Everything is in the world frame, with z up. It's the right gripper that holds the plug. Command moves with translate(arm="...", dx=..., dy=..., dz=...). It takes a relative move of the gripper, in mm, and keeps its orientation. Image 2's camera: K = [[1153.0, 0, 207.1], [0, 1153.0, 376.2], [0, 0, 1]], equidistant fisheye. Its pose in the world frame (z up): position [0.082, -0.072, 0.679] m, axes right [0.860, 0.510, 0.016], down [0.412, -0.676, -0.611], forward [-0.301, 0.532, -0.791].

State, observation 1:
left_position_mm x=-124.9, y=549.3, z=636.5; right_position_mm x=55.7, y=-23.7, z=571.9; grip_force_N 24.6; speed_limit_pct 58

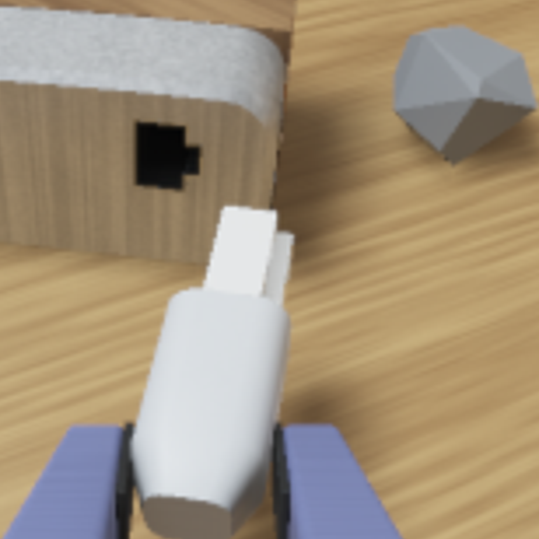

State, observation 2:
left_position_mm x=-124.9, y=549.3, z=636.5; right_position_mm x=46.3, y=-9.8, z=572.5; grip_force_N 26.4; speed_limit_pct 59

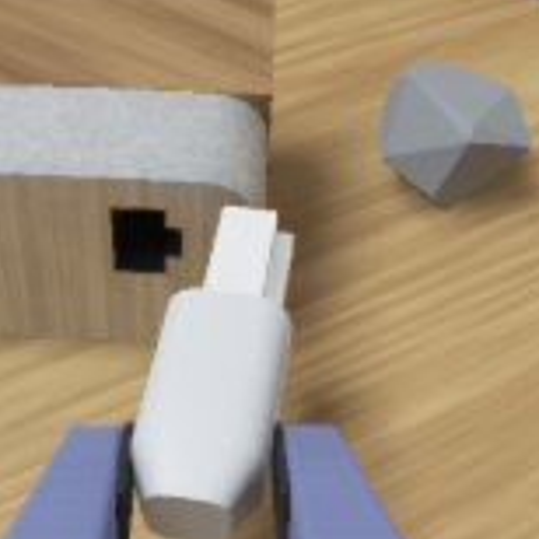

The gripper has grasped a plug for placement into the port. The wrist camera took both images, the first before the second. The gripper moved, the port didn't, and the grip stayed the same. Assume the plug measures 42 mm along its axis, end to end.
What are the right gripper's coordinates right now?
x=46.3, y=-9.8, z=572.5
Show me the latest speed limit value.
59%
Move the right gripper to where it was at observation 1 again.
translate(arm="right", dx=9.4, dy=-13.9, dz=-0.6)
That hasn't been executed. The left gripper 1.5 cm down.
translate(arm="left", dx=0.0, dy=0.0, dz=-15.0)
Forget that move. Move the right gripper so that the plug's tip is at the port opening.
translate(arm="right", dx=-15.0, dy=-2.7, dz=-5.7)
